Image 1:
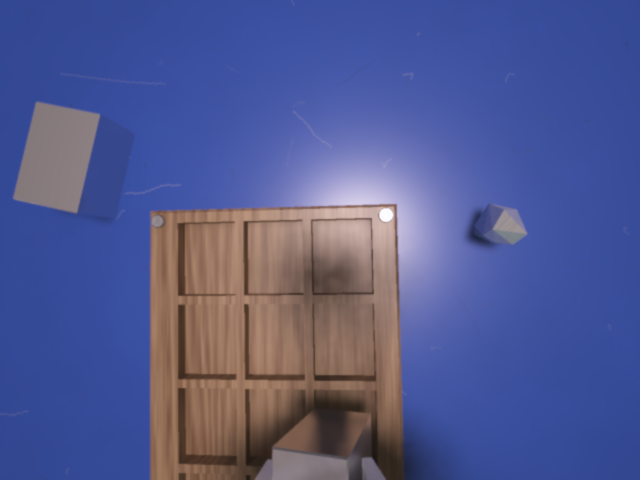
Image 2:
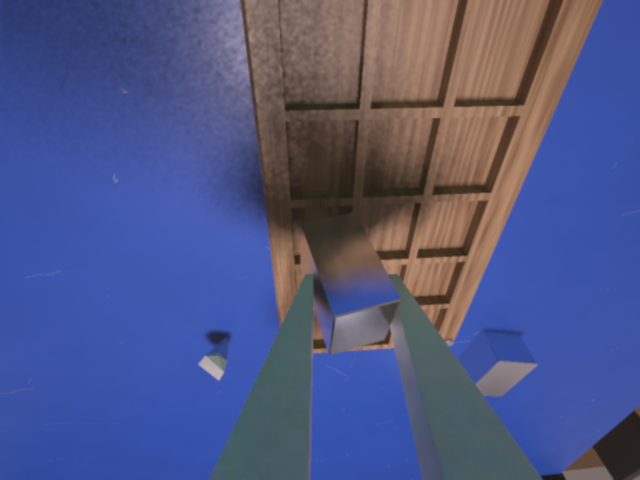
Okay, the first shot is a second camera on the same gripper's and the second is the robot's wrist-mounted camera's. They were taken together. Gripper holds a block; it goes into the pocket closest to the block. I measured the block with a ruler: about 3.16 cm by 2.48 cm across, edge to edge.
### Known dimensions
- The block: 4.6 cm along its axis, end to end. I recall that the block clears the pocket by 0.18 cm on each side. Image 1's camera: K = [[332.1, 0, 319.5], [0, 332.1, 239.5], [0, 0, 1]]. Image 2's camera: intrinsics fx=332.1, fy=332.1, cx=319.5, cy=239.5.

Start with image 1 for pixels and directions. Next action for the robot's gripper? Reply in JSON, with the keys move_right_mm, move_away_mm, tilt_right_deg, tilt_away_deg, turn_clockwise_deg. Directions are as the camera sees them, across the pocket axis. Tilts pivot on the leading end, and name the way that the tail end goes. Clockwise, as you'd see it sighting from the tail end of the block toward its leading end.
{"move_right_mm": 1.2, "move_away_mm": -4.3, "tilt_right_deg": 13, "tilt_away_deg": 10, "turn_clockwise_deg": 0}
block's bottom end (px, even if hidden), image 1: [342, 450]
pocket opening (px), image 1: [345, 429]
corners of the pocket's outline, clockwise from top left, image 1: [313, 389], [376, 390], [378, 470], [315, 468]
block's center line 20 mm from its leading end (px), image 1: [330, 471]
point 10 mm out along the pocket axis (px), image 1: [345, 441]
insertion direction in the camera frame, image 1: [0.08, 0.04, 1.00]
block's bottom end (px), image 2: [326, 241]
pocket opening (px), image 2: [321, 236]
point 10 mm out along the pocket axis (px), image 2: [323, 250]
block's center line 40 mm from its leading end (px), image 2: [357, 316]
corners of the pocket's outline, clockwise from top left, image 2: [290, 207], [352, 205], [348, 261], [294, 264]
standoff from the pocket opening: 8.8 mm
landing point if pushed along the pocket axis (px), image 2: [324, 229]
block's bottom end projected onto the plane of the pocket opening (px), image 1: [343, 438]
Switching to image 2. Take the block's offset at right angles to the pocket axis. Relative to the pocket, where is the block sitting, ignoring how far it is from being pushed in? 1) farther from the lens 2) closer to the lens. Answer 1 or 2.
2
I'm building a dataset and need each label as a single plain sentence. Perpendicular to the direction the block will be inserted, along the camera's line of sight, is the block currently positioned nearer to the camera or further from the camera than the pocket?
It is positioned nearer to the camera.
